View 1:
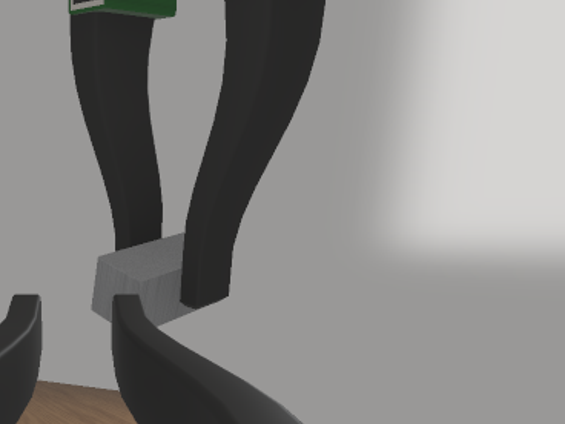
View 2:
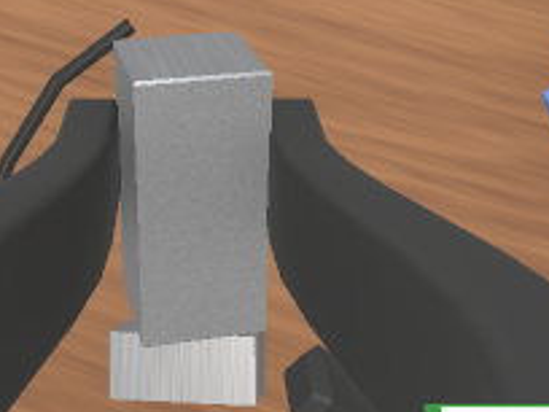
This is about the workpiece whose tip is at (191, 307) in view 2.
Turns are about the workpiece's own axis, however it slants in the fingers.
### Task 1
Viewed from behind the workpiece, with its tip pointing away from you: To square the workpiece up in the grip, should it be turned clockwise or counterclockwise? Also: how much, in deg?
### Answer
clockwise, 12°
